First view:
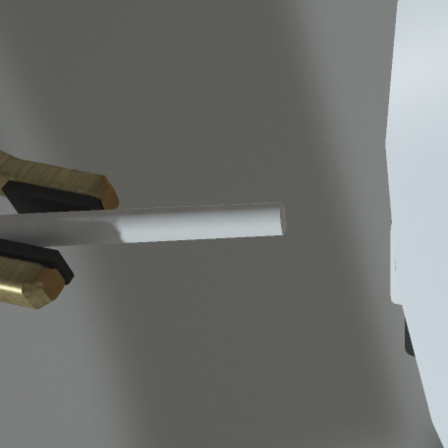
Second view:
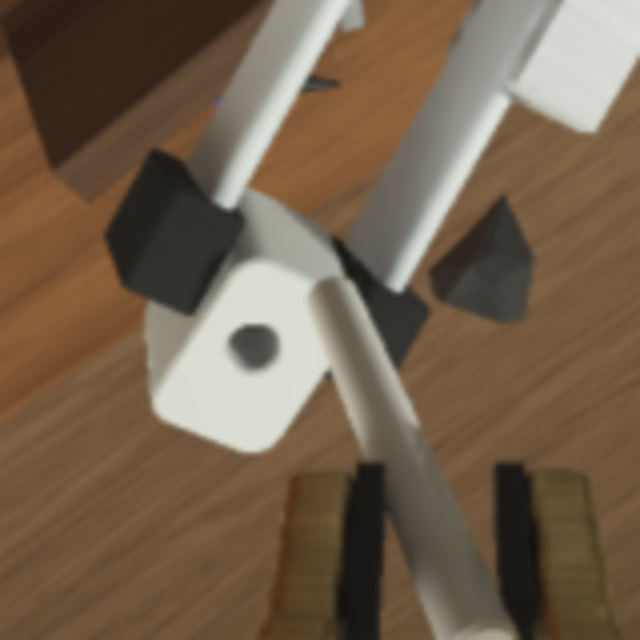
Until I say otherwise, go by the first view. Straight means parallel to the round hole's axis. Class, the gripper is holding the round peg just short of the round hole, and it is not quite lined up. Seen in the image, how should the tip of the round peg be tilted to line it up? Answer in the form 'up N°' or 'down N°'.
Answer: down 3°
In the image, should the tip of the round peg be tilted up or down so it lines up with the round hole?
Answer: down
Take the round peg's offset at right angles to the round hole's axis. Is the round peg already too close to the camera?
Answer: Yes
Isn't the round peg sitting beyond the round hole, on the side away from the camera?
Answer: No
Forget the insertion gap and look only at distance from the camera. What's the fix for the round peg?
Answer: Move it away from the camera.
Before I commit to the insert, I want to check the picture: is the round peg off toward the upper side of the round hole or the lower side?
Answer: It's off toward the upper side in the picture.
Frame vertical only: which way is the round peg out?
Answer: Toward the top
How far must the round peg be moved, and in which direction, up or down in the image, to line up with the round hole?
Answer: 7 mm down
